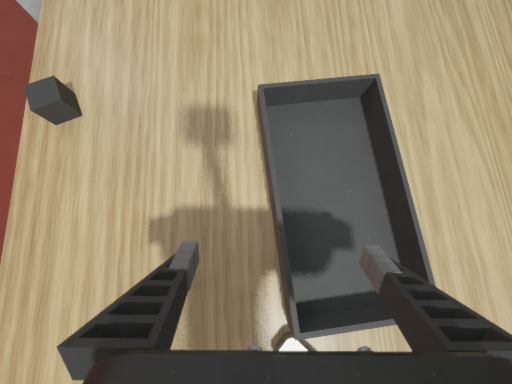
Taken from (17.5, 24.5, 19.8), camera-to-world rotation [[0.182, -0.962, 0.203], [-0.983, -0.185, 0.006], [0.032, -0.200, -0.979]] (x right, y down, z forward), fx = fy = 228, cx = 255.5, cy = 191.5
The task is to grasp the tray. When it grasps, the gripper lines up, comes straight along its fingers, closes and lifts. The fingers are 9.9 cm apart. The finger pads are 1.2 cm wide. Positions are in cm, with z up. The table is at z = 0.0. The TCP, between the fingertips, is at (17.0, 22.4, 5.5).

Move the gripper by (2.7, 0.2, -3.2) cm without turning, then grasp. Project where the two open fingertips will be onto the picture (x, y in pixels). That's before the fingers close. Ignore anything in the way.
(213, 212) and (340, 215)

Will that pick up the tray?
Yes

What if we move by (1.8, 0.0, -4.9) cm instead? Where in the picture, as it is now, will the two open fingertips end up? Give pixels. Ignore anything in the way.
(216, 226) and (334, 228)

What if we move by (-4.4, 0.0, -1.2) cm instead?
(186, 322) and (345, 323)

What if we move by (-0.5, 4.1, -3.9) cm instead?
(155, 245) and (284, 247)

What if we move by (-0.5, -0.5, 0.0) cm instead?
(205, 261) and (368, 264)

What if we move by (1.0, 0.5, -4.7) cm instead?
(208, 233) and (328, 236)

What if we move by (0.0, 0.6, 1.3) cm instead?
(183, 250) and (361, 254)

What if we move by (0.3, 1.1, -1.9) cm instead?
(190, 242) and (332, 245)

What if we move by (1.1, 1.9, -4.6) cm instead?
(191, 229) and (313, 232)
